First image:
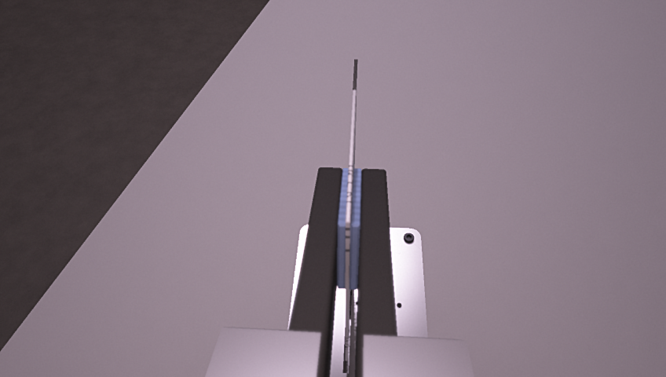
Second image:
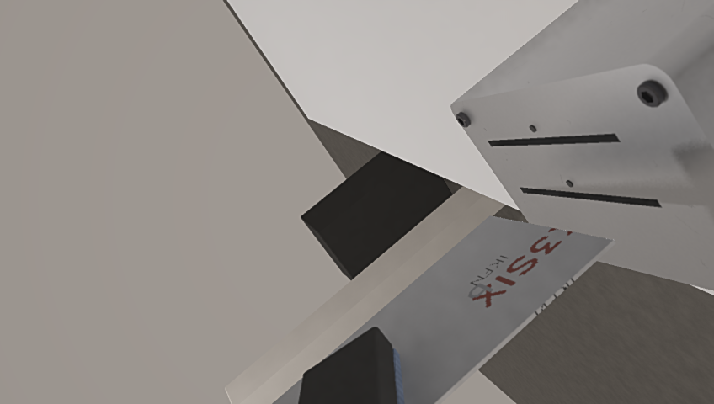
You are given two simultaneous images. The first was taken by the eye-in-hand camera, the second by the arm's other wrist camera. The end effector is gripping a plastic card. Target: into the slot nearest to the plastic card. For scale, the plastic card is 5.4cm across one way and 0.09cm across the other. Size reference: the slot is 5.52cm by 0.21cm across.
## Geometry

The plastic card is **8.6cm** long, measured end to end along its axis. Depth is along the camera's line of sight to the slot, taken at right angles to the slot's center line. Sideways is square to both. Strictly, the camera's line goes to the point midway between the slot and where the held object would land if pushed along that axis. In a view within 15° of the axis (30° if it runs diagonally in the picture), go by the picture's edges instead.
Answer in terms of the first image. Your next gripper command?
It's lined up and straight, so push it straight in.
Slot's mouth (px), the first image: (348, 302)
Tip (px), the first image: (349, 289)
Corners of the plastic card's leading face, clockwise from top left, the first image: (350, 233), (352, 233), (347, 356), (345, 356)
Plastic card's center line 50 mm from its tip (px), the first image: (350, 215)
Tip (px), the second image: (542, 226)
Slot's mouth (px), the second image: (578, 195)
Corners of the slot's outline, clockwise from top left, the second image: (519, 187), (656, 199), (661, 207), (523, 193)
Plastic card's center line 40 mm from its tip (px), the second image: (417, 337)
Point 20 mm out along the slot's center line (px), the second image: (519, 248)
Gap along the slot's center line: 12 mm
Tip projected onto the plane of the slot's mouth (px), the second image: (578, 195)
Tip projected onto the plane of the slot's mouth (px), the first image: (349, 302)
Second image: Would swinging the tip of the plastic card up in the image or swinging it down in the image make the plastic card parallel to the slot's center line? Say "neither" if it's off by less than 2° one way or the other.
neither
